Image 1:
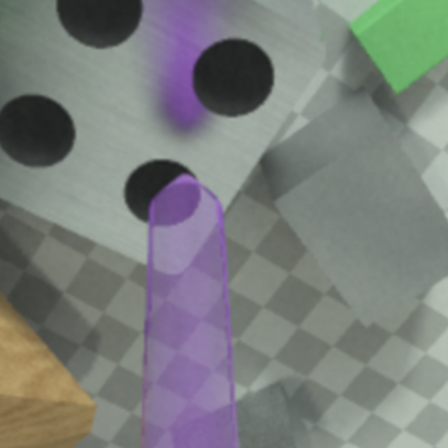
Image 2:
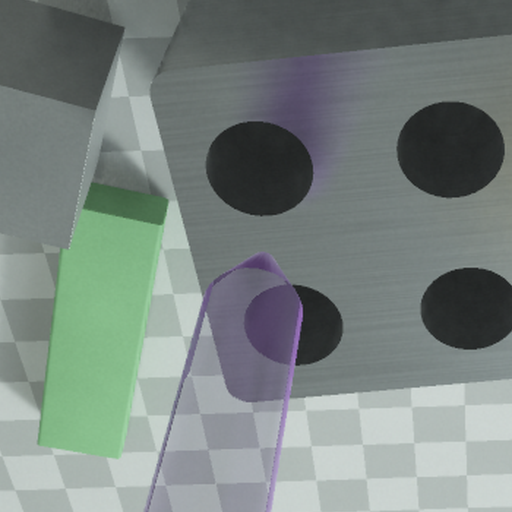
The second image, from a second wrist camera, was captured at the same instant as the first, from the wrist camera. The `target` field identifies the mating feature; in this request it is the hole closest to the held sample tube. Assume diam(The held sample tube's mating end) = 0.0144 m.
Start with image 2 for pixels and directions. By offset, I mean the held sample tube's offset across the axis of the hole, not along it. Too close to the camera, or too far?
Too far.

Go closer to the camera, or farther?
Closer.

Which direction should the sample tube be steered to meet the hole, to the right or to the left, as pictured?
It should be steered to the left.

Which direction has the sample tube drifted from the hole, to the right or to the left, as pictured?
It has drifted to the right.
